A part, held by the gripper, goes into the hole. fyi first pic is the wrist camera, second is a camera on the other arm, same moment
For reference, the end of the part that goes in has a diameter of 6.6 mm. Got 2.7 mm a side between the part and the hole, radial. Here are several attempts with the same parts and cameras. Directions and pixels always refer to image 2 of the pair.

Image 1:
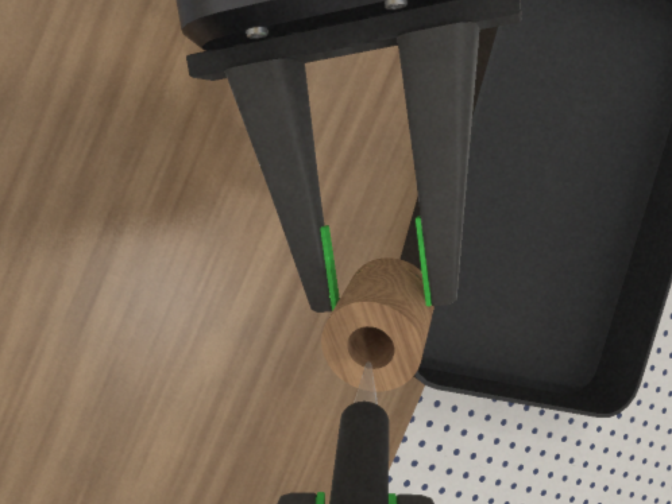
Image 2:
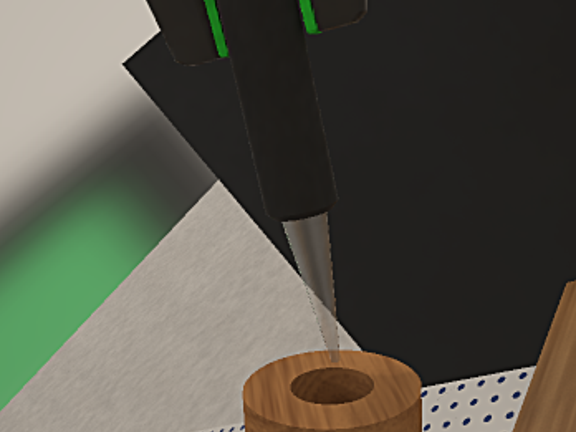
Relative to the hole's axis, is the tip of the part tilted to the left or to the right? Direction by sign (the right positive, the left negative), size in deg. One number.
10

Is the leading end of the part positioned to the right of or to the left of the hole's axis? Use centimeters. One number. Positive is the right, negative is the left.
0.1

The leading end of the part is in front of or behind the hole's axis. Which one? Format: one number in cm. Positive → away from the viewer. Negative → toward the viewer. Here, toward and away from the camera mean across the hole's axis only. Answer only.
0.3

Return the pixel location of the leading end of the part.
(335,360)

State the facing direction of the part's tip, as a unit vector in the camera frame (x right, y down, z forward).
[0.20, 0.96, 0.22]

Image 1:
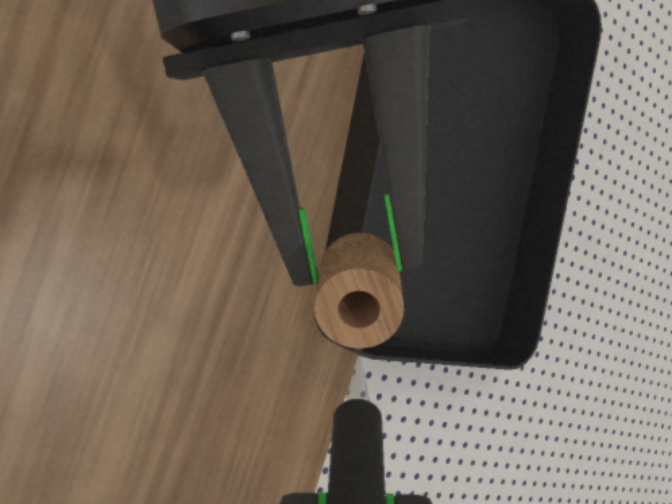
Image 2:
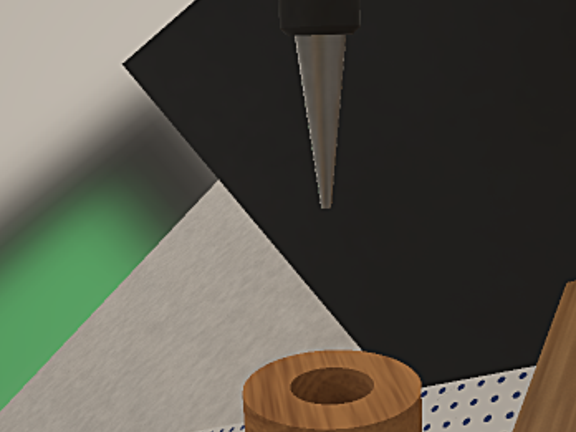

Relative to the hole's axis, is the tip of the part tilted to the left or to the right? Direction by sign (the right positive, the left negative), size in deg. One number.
0

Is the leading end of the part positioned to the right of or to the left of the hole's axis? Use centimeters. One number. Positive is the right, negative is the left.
0.0

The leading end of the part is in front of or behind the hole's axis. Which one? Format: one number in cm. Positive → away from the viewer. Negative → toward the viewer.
0.0

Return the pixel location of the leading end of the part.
(326,207)

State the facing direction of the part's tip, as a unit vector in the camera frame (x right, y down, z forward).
[0.03, 0.97, 0.23]

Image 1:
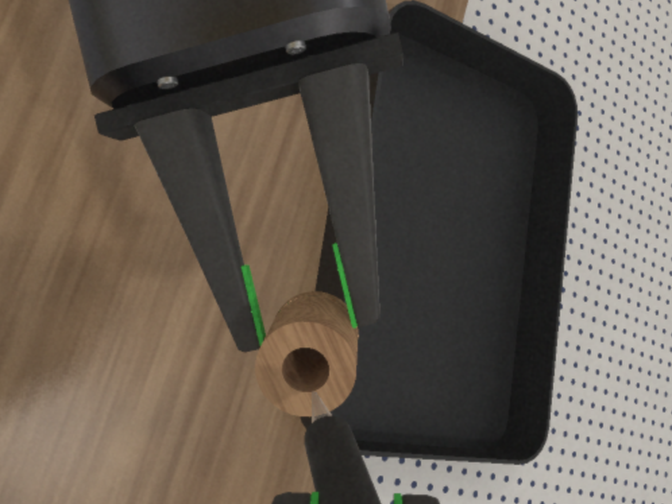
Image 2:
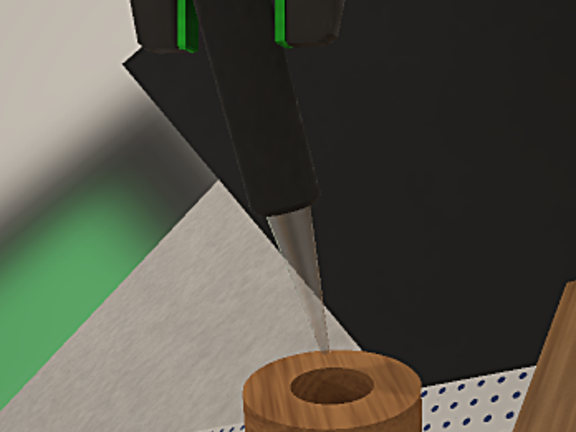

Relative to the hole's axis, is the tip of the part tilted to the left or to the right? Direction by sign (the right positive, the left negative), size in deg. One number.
12

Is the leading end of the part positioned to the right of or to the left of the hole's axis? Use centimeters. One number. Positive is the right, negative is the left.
-0.1

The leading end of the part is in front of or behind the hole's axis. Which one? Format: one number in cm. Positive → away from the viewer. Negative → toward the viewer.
0.6

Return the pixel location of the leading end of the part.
(325,352)

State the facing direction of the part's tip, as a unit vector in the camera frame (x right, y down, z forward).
[0.24, 0.95, 0.19]

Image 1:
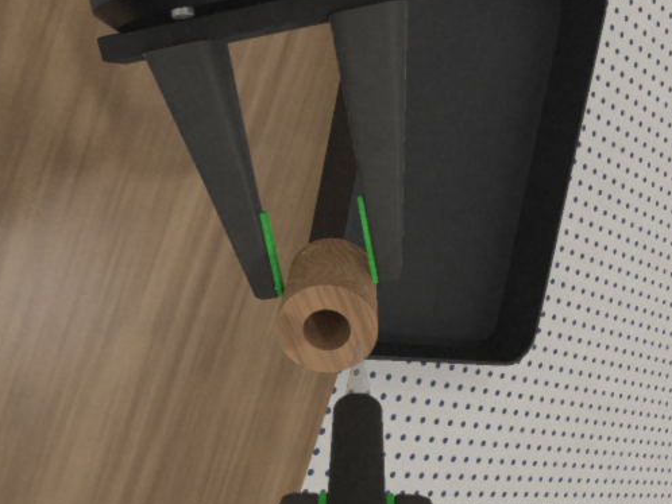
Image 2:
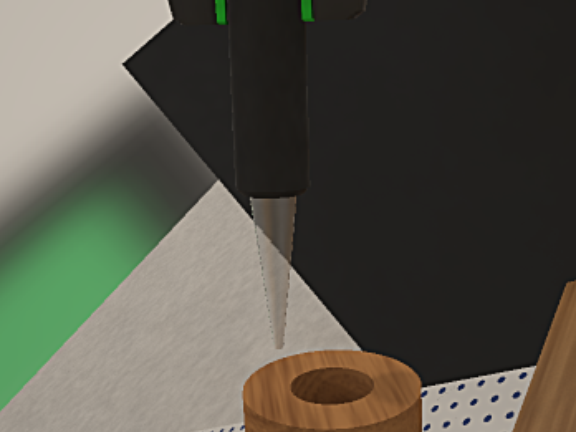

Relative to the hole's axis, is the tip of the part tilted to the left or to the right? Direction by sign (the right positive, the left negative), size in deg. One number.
-1

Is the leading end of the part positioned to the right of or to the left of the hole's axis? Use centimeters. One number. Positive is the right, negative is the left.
-0.7

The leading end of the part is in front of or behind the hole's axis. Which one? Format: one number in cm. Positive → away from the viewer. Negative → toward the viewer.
0.3

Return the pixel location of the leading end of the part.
(278,348)

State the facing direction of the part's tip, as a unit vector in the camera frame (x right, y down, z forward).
[0.02, 0.98, 0.19]

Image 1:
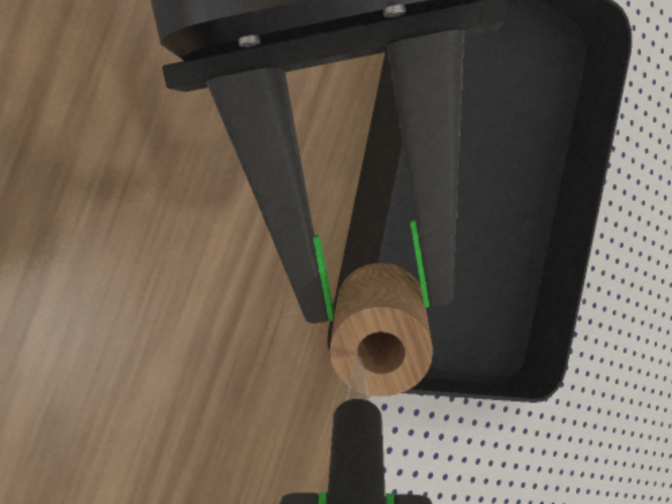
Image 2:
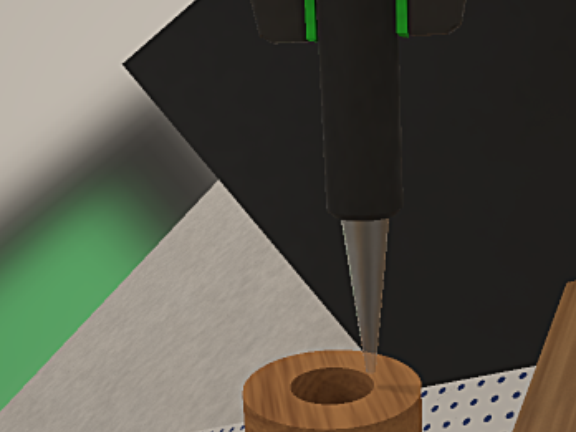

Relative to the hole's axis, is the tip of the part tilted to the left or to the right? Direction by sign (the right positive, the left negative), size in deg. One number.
1

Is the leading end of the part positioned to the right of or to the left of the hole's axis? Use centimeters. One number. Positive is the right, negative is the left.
0.6

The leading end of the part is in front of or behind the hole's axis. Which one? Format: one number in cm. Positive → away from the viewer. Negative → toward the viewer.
-0.1

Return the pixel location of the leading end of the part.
(370,371)

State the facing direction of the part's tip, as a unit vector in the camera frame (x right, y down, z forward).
[0.04, 0.98, 0.20]

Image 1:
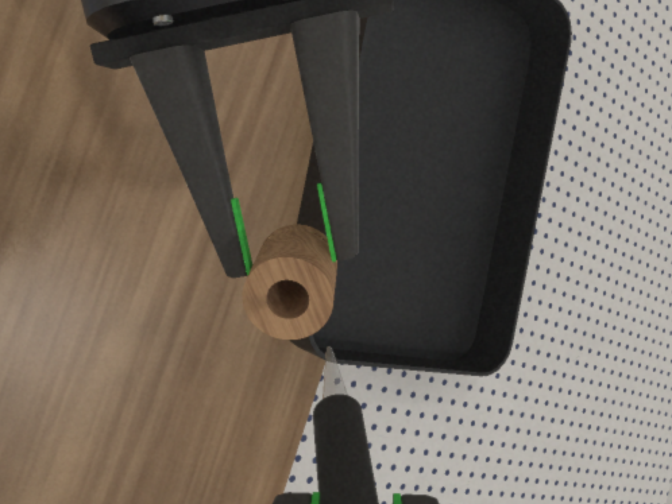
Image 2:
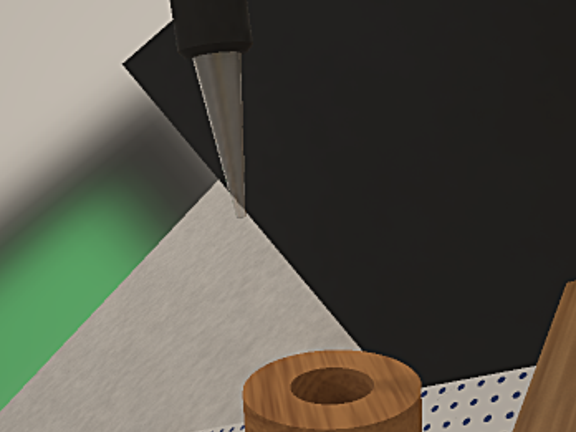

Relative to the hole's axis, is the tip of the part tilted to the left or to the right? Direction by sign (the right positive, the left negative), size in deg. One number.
5

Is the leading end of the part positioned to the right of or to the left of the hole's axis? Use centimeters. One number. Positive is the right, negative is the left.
-1.2

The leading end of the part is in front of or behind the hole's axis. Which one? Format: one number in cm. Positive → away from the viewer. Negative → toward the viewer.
0.5

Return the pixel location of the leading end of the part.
(240,217)

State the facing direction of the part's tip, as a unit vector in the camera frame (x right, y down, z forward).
[0.13, 0.98, 0.11]
